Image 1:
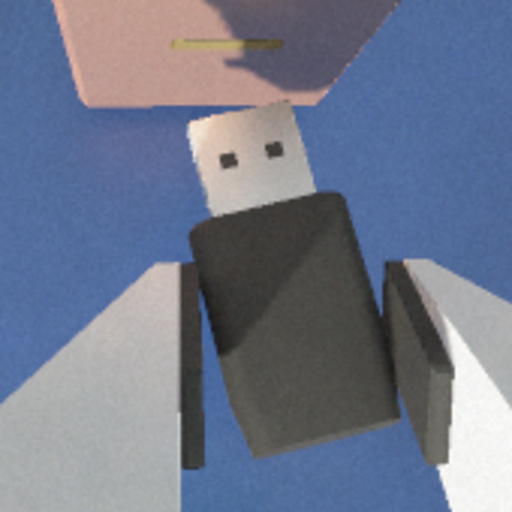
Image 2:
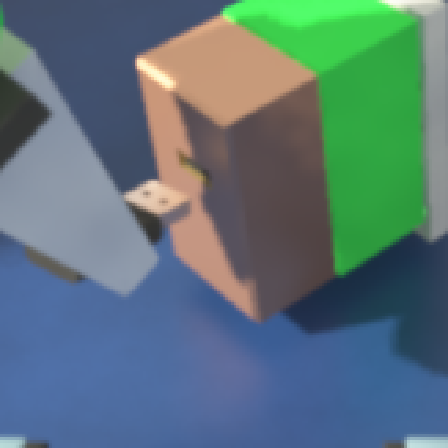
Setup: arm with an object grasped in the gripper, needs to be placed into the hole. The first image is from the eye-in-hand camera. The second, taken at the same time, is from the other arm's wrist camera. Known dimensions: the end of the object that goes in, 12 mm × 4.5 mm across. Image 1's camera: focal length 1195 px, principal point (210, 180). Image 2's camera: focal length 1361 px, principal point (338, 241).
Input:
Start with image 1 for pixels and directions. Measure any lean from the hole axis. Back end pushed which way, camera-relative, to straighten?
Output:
Away from the camera.

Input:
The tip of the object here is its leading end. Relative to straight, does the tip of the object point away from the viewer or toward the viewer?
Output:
away

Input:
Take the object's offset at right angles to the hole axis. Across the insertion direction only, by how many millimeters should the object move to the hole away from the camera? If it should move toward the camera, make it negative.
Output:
-3.2 mm

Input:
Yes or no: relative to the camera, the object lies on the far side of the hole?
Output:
Yes

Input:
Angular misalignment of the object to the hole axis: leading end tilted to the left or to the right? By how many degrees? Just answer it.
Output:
Left, 13°

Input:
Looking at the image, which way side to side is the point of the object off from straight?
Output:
Left

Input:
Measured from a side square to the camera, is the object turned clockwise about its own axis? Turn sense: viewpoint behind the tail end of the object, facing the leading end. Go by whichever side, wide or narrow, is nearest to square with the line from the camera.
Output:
Yes
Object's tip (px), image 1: (238, 117)
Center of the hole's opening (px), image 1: (226, 45)
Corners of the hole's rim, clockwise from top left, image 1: (170, 39), (285, 39), (280, 50), (169, 50)
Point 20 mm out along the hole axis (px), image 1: (229, 221)
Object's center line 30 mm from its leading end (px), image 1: (308, 369)
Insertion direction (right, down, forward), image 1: [-0.01, -0.99, 0.12]
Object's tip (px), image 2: (172, 197)
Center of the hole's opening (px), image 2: (194, 168)
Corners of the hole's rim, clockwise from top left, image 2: (176, 147), (208, 172), (211, 190), (179, 165)
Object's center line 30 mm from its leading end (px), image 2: (76, 247)
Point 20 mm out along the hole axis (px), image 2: (122, 209)
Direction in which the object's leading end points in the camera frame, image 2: [0.60, -0.38, 0.70]
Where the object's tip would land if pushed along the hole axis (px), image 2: (199, 181)
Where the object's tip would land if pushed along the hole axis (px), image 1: (237, 51)
